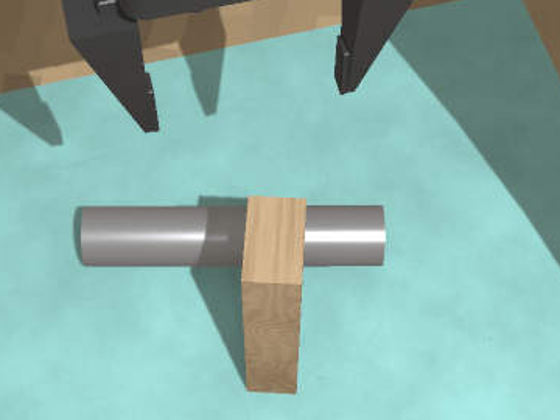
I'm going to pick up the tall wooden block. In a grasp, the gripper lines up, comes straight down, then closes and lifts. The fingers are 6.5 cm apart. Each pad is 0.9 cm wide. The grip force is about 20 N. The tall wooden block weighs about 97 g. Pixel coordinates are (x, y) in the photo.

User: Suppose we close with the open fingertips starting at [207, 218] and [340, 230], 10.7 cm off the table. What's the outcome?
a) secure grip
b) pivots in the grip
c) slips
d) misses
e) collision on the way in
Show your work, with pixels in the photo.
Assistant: Way in: clear.
The fingers overlap it by 2.1 cm from their tips.
Width at the pads: 2.7 cm
Once gripped, the pads press on it head-on.
Weight: about 97 g
Center of mass: [274, 302], 2.1 cm horizontally from the middle of where it's gripped
The pads can hold that.
Answer: a
